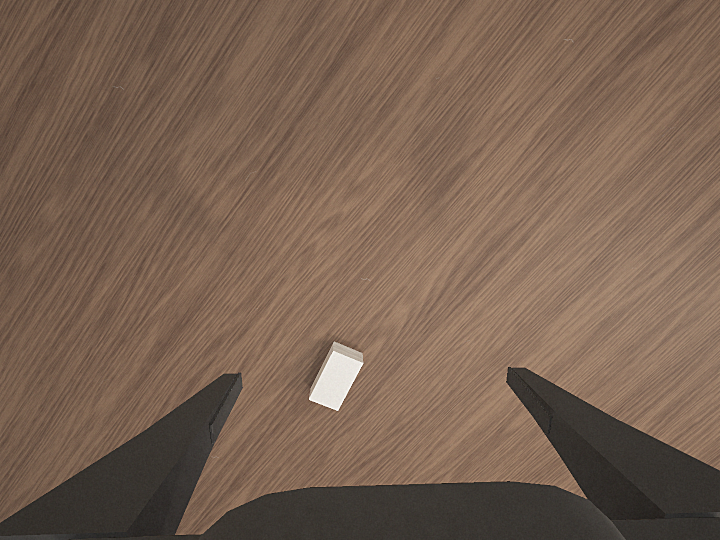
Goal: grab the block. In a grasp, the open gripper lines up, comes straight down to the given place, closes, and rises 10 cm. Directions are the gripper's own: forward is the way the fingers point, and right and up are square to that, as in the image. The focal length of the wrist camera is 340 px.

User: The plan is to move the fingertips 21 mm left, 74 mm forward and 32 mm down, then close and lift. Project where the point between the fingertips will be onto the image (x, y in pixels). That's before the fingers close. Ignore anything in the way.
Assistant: (333, 357)

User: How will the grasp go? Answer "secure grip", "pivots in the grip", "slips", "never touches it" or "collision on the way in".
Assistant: secure grip

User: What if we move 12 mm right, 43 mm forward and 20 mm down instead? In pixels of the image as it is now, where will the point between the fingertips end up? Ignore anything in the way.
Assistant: (391, 363)

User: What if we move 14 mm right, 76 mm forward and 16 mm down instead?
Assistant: (387, 330)
